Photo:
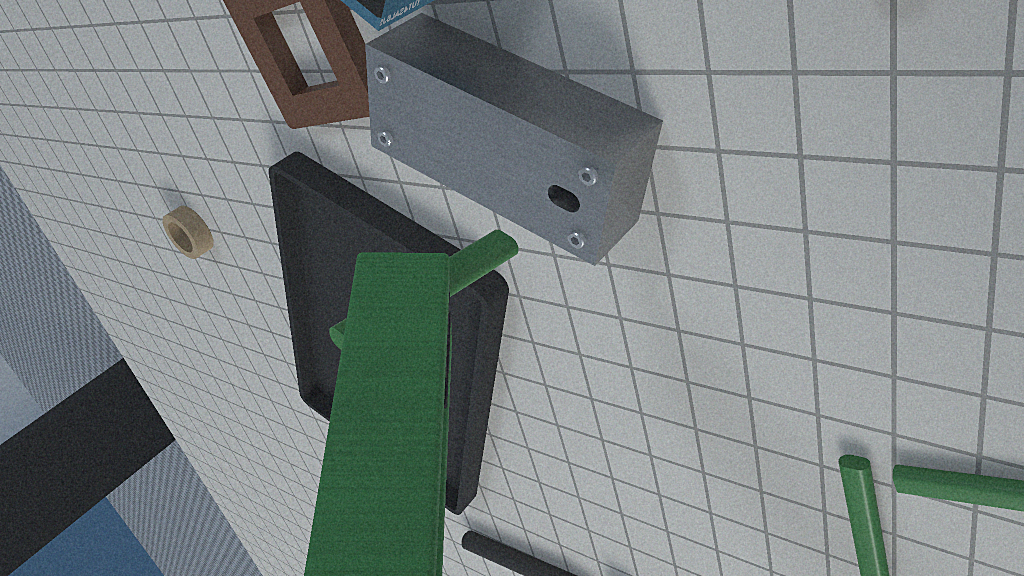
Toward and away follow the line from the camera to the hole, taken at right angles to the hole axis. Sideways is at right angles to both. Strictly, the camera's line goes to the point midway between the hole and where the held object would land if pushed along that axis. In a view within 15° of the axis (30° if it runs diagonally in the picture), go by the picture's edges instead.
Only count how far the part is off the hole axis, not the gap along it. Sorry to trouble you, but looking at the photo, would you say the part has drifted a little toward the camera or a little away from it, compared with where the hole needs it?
away
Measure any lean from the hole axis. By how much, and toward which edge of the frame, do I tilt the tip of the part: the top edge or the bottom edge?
8° toward the top edge
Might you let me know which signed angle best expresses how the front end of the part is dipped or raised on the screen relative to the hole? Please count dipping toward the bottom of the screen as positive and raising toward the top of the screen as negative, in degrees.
+8°
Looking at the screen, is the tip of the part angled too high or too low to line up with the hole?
Too low
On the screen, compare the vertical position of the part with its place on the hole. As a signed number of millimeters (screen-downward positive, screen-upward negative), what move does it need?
+1.4 mm
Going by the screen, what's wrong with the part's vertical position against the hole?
It's high
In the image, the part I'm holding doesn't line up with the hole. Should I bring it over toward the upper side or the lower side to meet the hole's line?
lower
